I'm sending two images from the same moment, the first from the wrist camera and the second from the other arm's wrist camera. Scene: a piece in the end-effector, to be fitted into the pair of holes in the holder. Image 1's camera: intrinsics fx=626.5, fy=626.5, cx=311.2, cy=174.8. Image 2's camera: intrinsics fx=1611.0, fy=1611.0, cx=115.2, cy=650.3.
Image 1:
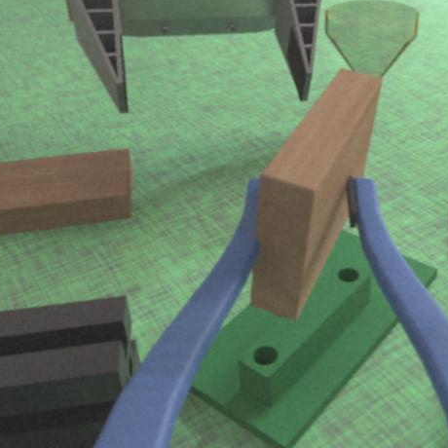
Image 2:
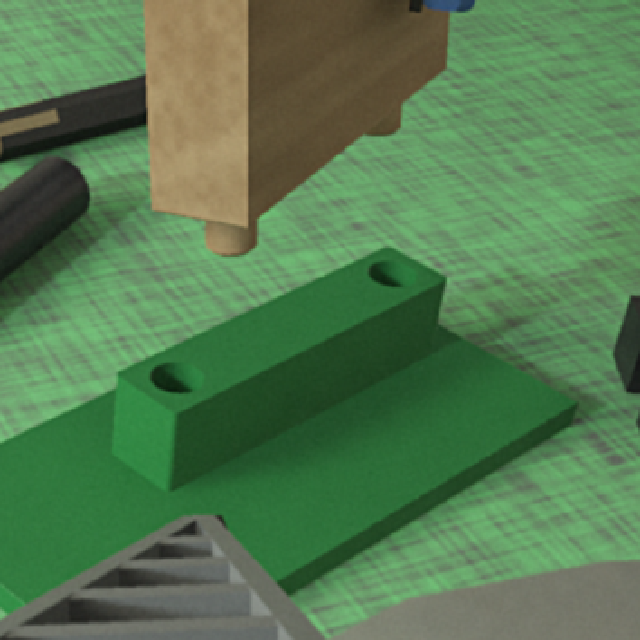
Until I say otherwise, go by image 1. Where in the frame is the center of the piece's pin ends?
(309, 258)
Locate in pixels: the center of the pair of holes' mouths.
(310, 312)
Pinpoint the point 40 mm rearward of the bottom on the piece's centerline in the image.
(325, 150)
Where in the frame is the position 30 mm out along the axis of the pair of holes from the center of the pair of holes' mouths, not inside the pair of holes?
(308, 237)
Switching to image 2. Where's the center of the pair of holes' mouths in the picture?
(290, 323)
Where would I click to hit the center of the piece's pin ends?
(309, 185)
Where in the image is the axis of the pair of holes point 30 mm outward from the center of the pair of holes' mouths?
(318, 126)
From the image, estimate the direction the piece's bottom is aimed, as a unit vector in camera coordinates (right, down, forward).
[0.05, 0.79, 0.61]
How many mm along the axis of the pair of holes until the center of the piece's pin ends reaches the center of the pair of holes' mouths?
21.7 mm
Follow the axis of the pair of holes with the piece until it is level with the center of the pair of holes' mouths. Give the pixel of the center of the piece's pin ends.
(289, 324)
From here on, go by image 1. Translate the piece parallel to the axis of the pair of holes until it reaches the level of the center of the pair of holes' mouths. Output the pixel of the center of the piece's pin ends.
(310, 311)
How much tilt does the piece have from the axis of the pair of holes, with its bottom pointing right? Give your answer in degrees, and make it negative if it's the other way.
-7
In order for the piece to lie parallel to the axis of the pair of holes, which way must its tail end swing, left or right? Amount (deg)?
Left, 7 deg
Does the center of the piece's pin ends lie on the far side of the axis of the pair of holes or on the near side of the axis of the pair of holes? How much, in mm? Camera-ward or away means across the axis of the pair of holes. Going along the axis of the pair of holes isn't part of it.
Far side, 0.2 mm
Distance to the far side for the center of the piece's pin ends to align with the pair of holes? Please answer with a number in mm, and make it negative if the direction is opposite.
-0.2
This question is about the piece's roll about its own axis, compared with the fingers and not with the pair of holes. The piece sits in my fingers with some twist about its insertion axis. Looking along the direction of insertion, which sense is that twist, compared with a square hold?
Clockwise
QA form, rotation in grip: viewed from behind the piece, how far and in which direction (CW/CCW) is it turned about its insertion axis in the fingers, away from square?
20° CW
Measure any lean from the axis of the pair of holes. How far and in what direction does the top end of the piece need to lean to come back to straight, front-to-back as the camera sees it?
5° away from the camera
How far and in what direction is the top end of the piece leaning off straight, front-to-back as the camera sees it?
5° toward the camera
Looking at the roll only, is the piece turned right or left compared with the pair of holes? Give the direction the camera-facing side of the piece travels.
Right
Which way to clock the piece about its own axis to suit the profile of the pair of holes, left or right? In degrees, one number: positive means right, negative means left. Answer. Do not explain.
-17
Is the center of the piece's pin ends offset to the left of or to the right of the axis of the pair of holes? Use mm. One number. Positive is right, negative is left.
0.0
